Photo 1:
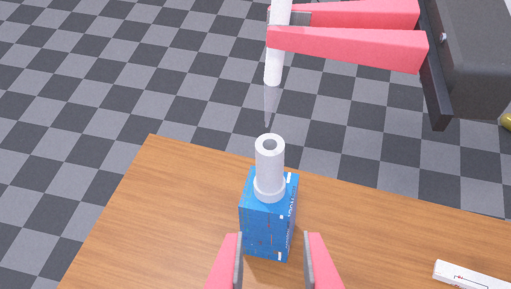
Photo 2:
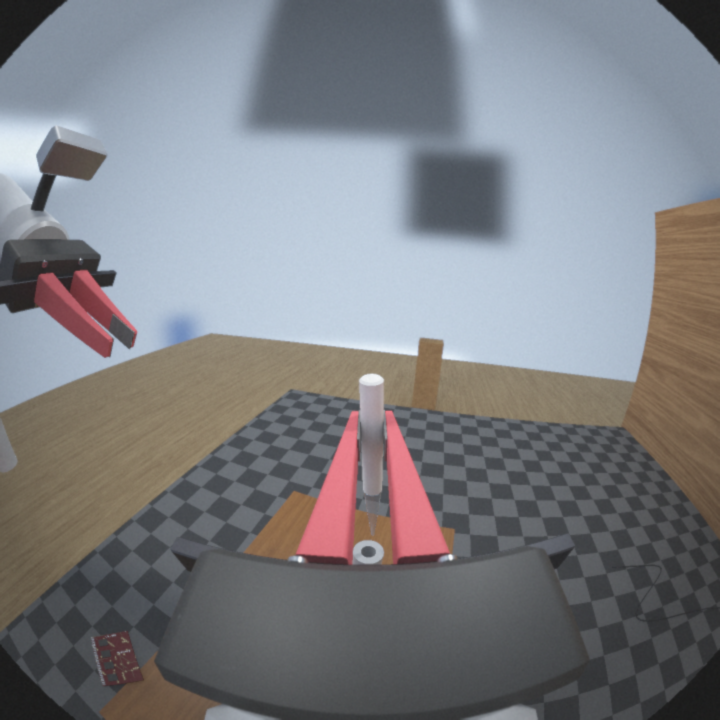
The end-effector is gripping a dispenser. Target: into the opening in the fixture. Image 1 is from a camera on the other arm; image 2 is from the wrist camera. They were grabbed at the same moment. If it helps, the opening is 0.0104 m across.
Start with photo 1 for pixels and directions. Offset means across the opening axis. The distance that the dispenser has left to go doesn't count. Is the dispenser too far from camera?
Yes
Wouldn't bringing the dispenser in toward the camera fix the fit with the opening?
Yes
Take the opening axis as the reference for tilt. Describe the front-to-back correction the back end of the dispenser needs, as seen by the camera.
Leaning away from the camera
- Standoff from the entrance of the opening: 17 mm
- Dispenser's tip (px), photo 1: (266,126)
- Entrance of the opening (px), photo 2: (368,551)
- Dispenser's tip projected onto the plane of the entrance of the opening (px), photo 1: (266,142)
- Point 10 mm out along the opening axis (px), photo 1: (270,135)
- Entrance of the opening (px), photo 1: (269,144)
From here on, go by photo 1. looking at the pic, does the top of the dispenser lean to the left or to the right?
right
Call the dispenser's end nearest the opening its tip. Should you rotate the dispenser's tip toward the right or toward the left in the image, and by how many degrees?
Toward the right, 4°
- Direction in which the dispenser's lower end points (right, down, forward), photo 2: [0.03, 0.94, 0.35]
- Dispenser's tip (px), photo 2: (372,534)
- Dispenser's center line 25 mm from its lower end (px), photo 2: (372,512)
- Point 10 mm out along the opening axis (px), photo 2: (369,543)
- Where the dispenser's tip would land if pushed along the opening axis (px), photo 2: (370,549)
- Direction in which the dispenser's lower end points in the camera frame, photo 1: [-0.05, 0.58, 0.82]
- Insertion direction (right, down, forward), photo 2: [-0.05, 0.96, 0.28]
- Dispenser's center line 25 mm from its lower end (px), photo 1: (269,102)
